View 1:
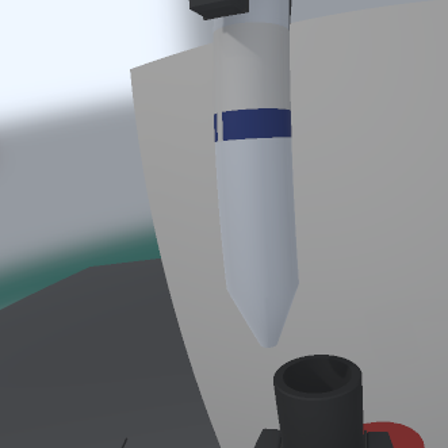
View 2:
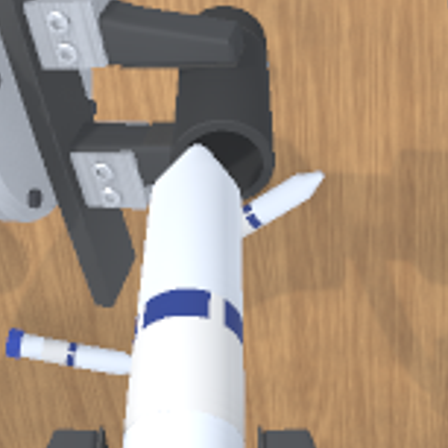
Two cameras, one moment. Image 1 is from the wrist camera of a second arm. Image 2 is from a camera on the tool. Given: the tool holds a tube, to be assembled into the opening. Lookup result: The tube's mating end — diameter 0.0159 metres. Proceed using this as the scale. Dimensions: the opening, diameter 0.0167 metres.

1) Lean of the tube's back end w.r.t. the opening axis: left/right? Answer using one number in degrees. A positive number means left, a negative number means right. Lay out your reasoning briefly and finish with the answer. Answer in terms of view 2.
Tip at (198, 153)
50 mm back along its center line: (188, 349)
If it were straight, that would be at (188, 349)
The difference has a component of 0.0 px left
At about 6.89 px/mm, that's 0.0 / 6.89 = 0.0 mm
Its back end leans asin(0.0 / 50) = 0° that way
So: 0

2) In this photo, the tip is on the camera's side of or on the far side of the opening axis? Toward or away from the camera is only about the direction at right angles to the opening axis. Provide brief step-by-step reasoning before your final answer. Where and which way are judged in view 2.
View 2: tip at (198, 153), opening at (222, 164)
View 1: tip at (269, 343), opening at (317, 374)
Let g be the gap along the axis, d the offset away from view 2's camera, and s the offset to the right in view 2
s ≈ -4.8 mm
In view 2 it looks -2.1 mm out along the axis: 0.59 g + 0.81 d + 0.02 s = -2.1
In view 1 it looks 7.6 mm out along the axis: 0.86 g - 0.17 d + 0.48 s = 7.6
Solving: g = 9.6 mm, d = -9.5 mm
So: camera's side

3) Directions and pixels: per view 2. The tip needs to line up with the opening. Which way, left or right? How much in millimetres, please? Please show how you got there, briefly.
Tip at (198, 153), opening at (222, 164)
Gap along the axis ≈ 9.7 mm
Pushed straight in, it lands at (199, 125)
Its miss has a component of 23.9 px left
Scale that way ≈ 4.97 px/mm
Offset = 23.9 / 4.97 = 4.8 mm
So: right, 4.8 mm
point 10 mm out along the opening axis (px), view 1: (314, 337)
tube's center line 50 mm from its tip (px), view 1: (252, 117)
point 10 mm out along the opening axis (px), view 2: (222, 194)
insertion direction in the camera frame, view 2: [0.00, -0.43, 0.90]
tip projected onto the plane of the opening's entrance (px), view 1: (273, 379)
